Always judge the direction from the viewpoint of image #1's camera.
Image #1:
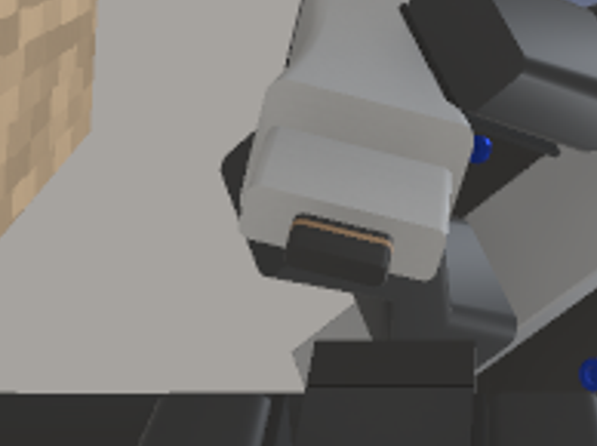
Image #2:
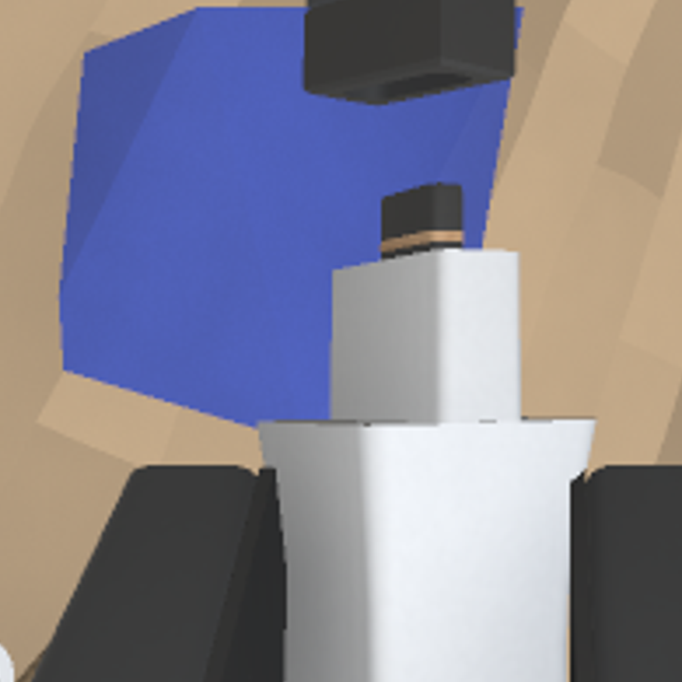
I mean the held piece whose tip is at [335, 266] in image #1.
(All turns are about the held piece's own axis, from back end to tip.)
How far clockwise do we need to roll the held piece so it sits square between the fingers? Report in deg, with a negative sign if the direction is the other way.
31
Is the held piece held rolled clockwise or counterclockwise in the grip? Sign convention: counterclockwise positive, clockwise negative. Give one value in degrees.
31
